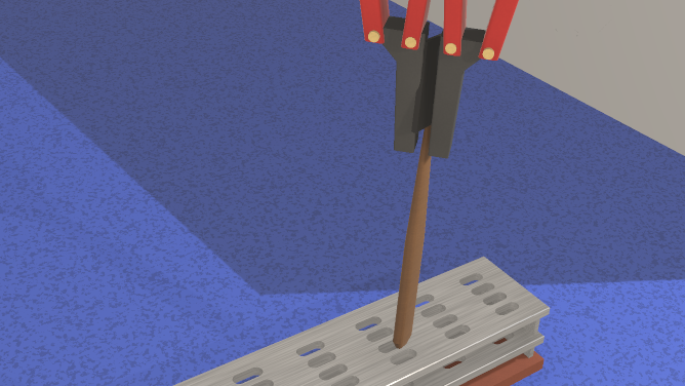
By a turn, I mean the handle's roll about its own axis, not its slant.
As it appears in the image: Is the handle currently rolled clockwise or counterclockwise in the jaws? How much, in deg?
18° clockwise
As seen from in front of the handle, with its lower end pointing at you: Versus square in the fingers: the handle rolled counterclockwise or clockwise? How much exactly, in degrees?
18° counterclockwise
